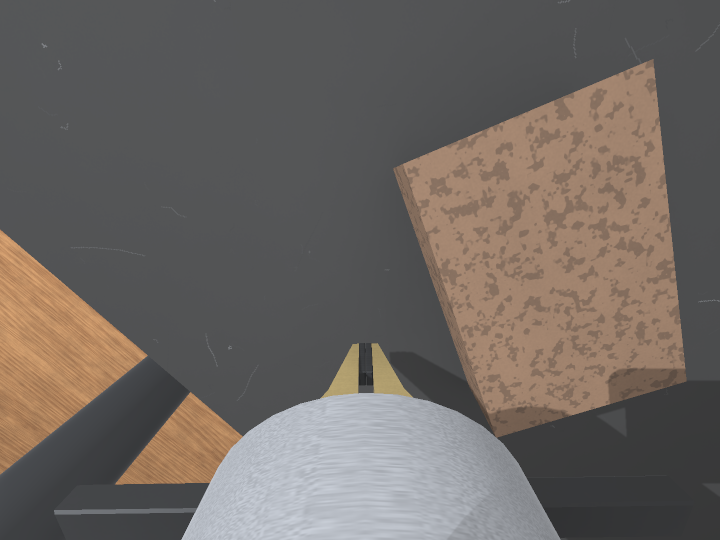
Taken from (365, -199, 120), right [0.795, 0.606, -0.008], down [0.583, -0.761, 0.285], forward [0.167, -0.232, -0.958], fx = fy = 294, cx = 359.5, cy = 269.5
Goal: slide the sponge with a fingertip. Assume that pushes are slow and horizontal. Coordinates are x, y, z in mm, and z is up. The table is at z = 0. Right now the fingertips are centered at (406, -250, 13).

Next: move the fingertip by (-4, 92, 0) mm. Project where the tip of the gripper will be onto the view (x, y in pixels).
(521, 151)

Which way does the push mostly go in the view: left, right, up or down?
up

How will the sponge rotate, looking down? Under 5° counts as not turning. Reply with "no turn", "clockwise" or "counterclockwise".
clockwise

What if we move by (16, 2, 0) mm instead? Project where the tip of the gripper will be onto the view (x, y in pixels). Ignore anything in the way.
(398, 365)
